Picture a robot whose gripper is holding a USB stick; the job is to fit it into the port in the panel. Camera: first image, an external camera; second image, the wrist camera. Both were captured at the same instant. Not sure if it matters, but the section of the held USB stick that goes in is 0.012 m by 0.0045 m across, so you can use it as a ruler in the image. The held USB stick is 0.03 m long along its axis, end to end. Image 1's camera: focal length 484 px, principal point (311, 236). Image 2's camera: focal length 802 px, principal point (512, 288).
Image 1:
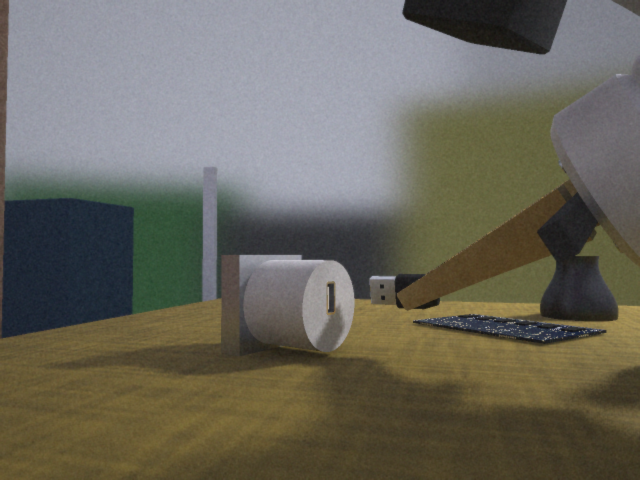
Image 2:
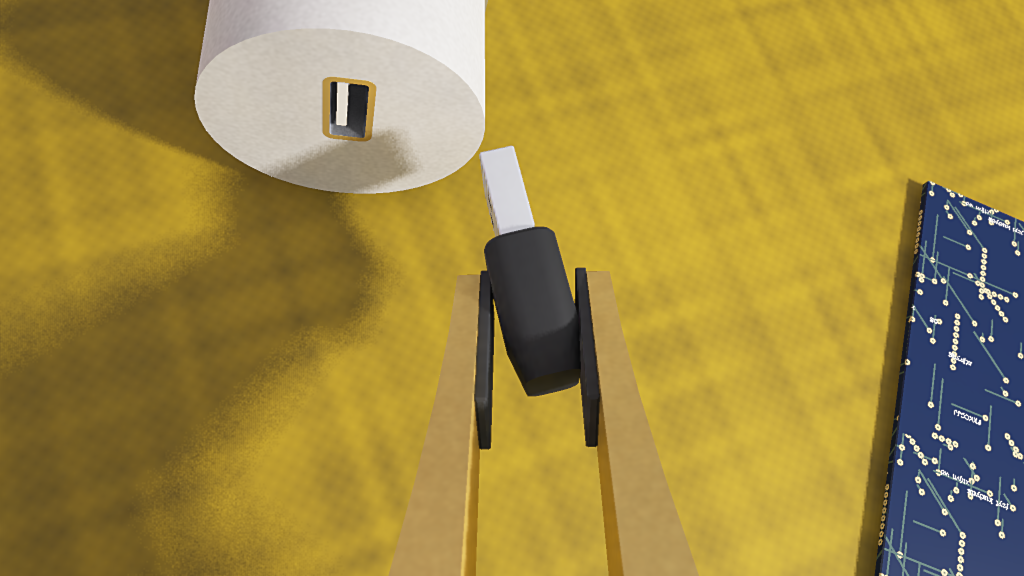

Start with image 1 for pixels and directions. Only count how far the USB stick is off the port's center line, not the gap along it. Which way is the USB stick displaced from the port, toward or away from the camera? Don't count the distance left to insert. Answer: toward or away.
away
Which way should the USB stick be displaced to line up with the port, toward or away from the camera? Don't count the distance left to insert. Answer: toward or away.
toward
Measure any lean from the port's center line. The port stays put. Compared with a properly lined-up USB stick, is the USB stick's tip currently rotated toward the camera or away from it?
The tip is rotated 13° toward the camera.
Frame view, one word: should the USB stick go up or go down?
down
